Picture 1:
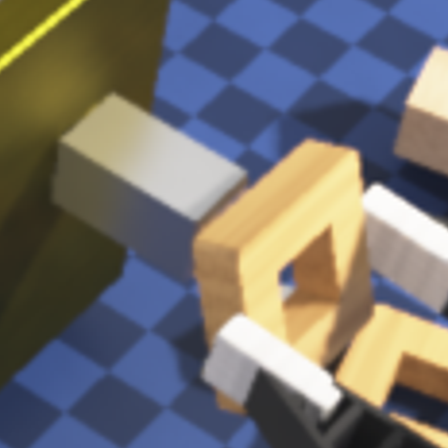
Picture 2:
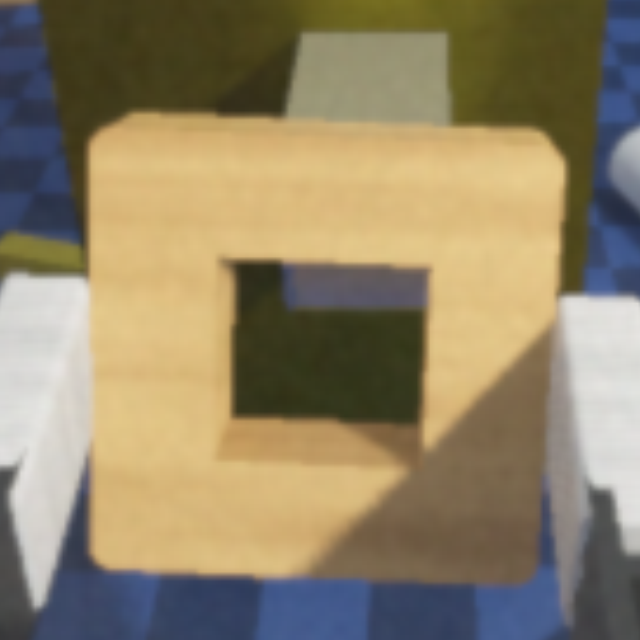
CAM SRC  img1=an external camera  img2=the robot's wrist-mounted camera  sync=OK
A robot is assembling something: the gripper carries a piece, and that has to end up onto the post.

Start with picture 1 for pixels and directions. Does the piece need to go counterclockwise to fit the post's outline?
Yes
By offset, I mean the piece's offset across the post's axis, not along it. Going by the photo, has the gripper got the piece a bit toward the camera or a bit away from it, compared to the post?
A bit toward the camera, 1.4 mm.
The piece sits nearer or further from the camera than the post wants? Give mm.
Nearer, 1.4 mm.
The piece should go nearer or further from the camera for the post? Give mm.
Further, 1.4 mm.
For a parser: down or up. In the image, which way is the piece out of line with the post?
down
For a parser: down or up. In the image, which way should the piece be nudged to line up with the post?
up
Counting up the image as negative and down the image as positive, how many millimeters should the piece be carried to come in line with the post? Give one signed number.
-3.6 mm
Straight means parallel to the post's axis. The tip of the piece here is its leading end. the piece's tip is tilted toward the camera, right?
no
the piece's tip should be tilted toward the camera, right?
yes
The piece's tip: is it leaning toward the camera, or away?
away
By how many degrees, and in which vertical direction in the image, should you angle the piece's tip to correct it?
14° up
